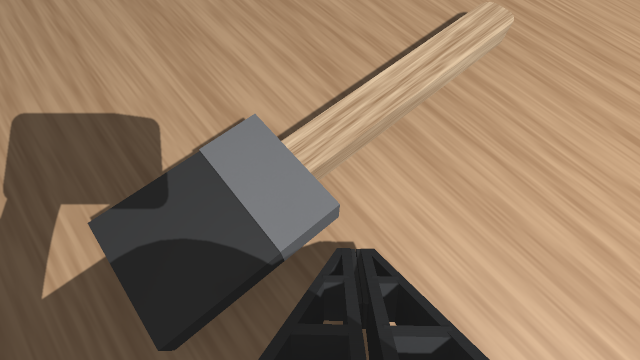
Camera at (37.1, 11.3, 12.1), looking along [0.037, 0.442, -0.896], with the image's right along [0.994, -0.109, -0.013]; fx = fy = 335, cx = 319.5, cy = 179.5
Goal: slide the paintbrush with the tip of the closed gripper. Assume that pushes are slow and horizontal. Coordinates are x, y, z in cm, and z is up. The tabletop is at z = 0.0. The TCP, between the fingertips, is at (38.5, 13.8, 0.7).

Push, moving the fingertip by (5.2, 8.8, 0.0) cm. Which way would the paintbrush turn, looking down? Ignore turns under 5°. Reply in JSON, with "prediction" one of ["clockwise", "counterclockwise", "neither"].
{"prediction": "counterclockwise"}

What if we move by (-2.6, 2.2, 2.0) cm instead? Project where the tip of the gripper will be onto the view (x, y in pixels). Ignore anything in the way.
(268, 183)

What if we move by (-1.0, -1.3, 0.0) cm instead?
(329, 302)

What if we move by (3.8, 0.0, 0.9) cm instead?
(473, 240)
